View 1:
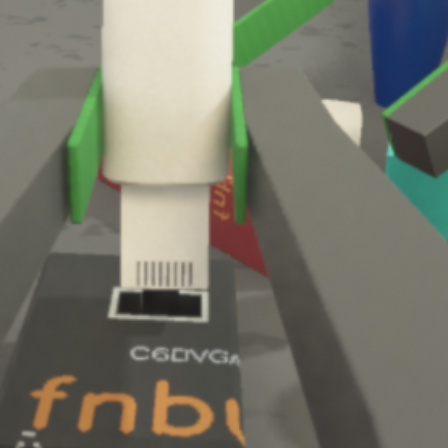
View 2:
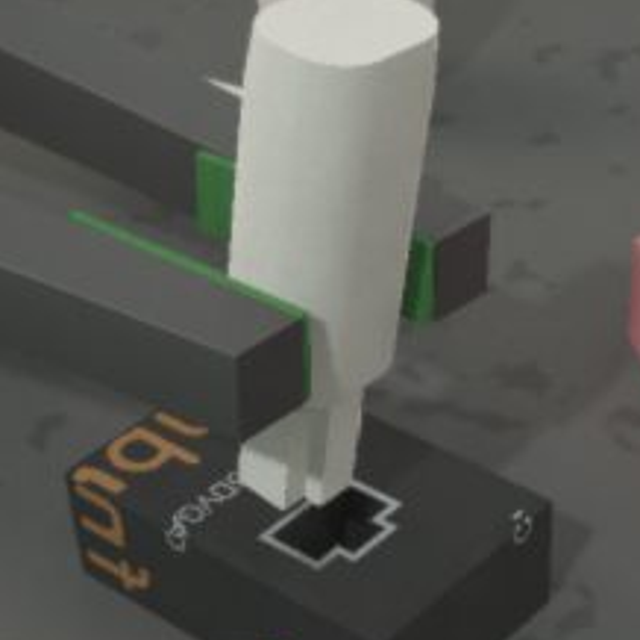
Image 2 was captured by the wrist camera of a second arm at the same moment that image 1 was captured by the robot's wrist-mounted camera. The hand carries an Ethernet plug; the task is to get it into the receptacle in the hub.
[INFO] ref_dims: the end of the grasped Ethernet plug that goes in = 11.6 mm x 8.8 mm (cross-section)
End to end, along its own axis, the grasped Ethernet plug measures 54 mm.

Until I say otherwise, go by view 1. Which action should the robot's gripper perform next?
Tilt the Ethernet plug's tail end 9° toward the viewer, pivoting on its tip. Shift the Ethernet plug 0.7 mm to the left and 3.7 mm away from the viewer. Then slide it straight in.
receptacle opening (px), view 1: (159, 304)
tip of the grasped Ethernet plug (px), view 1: (165, 282)
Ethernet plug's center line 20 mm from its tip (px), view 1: (166, 139)
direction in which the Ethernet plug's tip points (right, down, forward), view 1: [-0.02, 0.99, 0.15]
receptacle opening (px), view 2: (330, 520)
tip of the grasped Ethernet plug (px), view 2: (297, 471)
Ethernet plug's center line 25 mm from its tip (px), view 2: (316, 282)
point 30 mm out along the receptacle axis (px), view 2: (315, 283)
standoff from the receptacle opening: 5.5 mm
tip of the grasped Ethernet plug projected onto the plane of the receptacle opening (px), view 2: (301, 511)
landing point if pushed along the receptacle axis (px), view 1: (163, 317)
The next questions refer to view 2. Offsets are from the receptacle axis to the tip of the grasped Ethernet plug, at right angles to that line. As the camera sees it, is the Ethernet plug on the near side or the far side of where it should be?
the far side
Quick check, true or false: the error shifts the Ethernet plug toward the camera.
False
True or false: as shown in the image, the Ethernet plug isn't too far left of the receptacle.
False
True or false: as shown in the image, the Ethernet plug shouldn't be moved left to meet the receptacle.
True
